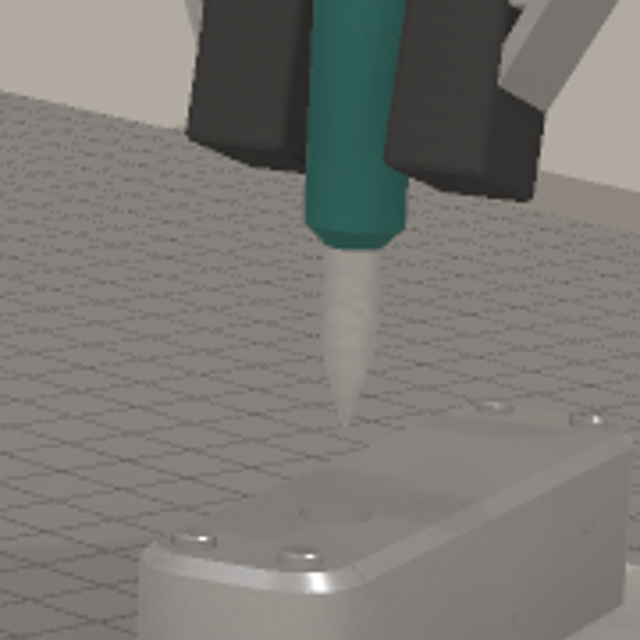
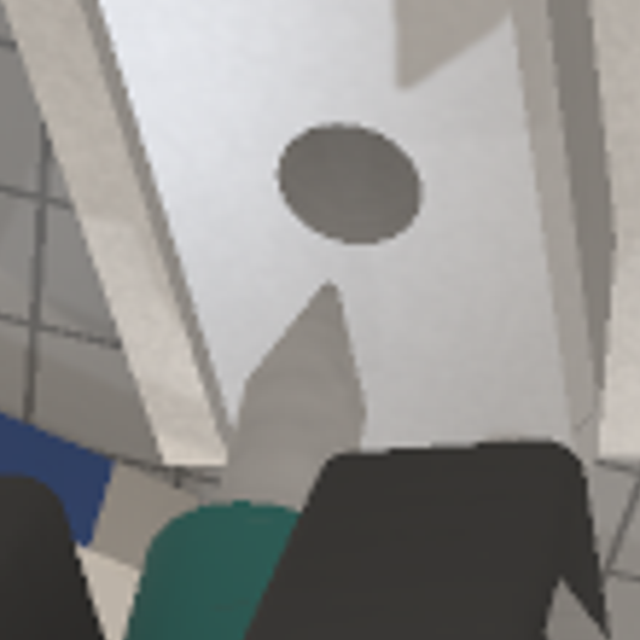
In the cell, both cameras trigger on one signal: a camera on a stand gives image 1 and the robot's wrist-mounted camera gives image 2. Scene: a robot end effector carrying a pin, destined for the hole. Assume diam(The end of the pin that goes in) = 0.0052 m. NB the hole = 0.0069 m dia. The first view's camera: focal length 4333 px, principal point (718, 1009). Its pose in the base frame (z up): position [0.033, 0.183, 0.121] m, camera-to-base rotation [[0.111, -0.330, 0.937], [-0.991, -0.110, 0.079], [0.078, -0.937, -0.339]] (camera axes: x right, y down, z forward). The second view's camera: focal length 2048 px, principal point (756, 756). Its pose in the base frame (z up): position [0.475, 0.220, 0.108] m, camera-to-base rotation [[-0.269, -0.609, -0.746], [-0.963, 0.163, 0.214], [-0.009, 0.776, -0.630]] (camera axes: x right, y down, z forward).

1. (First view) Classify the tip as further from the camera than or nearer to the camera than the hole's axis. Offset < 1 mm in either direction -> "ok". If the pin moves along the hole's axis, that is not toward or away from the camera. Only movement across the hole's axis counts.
ok
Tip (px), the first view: (344, 425)
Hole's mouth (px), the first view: (335, 514)
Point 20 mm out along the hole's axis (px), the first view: (345, 302)
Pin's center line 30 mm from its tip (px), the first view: (360, 98)
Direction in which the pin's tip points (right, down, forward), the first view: [-0.08, 0.94, 0.34]
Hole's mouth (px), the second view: (349, 185)
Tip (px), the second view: (330, 289)
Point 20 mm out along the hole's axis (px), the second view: (286, 470)
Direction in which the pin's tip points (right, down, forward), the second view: [0.01, -0.78, 0.63]
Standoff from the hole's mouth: 8 mm
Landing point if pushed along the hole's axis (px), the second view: (354, 178)
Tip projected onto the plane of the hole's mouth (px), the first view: (339, 514)
